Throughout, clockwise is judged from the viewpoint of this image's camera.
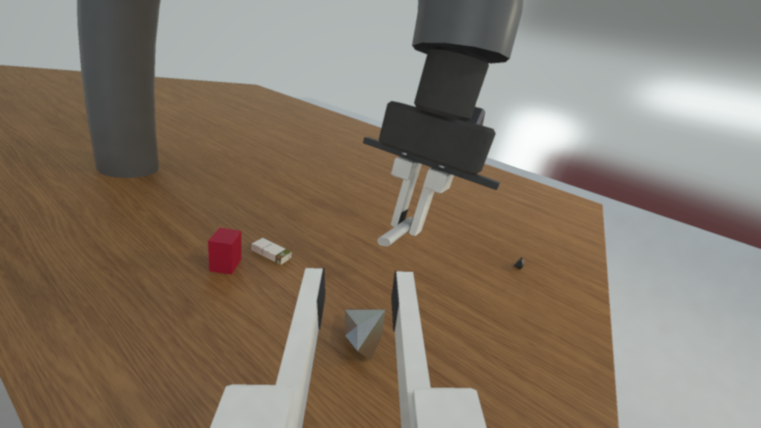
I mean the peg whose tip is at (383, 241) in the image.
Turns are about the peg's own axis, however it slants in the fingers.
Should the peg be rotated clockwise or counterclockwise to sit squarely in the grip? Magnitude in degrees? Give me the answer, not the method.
clockwise, 18°
